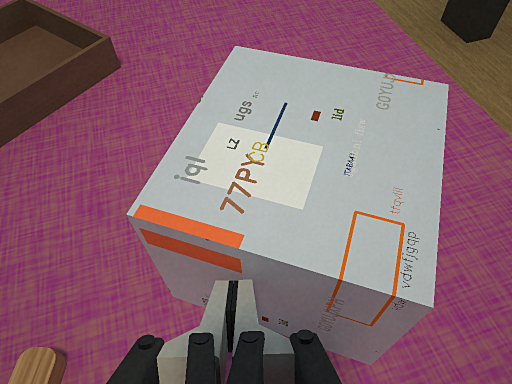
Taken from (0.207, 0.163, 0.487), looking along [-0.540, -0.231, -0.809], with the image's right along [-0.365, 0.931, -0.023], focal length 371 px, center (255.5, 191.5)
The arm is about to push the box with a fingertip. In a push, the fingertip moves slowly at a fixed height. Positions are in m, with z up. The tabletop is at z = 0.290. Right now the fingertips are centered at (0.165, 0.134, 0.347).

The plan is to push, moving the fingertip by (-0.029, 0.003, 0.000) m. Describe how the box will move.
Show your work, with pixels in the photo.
The push goes from (234, 299) to (268, 238).
In the photo, it goes mostly up.
The center of mass is at (300, 198). Projected to the push's height, it's at (302, 179).
The push's line passes through the center of mass.
Pushing up, through the center of mass, slides it with almost no turn.
Answer: It slides along with almost no turn.

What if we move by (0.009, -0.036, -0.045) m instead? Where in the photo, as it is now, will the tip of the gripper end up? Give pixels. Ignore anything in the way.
(166, 322)

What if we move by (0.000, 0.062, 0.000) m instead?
(399, 362)

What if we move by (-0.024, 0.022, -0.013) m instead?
(304, 276)
